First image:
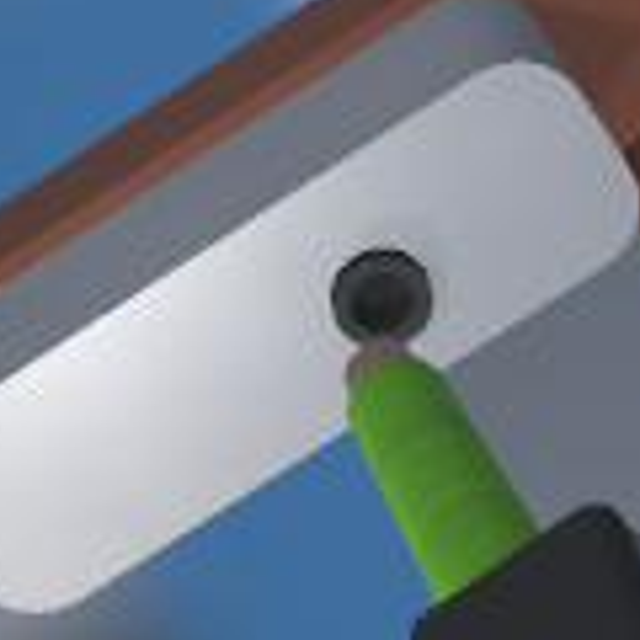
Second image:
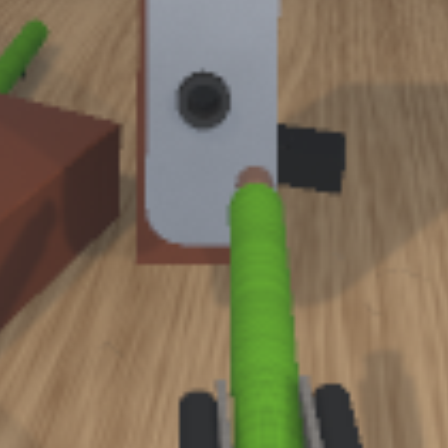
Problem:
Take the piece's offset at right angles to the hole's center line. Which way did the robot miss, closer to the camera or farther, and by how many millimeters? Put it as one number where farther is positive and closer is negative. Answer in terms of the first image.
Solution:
-8 mm
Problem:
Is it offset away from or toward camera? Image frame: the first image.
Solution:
Toward
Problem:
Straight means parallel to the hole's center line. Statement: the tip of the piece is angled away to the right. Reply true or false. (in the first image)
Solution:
false
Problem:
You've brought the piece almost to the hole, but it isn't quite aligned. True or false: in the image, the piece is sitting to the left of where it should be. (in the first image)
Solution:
True
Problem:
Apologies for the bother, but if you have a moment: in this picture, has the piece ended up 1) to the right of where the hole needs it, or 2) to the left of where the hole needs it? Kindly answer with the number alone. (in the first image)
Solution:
2
